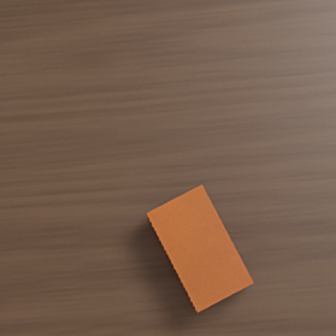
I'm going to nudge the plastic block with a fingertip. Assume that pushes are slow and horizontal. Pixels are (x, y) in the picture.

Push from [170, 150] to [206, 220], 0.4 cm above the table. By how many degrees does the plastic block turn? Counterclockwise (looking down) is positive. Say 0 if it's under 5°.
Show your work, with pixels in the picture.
In the picture, it goes mostly down.
The center of mass is at [199, 249].
The push's line passes right of the center of mass.
Pushing down, right of the center of mass, turns it clockwise.
Answer: -14
